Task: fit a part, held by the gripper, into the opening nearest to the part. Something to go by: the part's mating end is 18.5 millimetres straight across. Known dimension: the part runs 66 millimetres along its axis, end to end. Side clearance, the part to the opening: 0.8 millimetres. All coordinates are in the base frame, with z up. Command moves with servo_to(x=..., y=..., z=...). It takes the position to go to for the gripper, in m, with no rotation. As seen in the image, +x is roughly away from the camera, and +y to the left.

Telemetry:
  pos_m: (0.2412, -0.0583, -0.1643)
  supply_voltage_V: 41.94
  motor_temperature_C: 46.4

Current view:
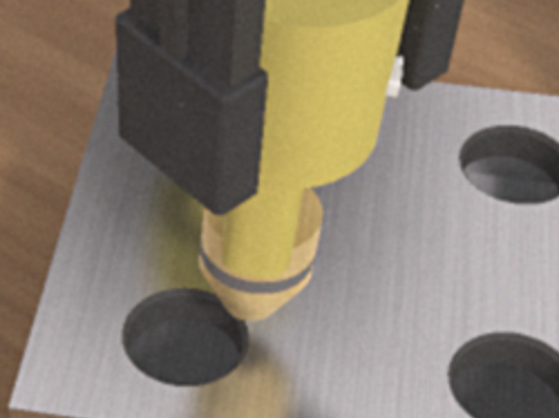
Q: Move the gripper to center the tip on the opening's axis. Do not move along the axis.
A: servo_to(x=0.2382, y=-0.0478, z=-0.1643)
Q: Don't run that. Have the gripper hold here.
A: servo_to(x=0.2412, y=-0.0583, z=-0.1643)
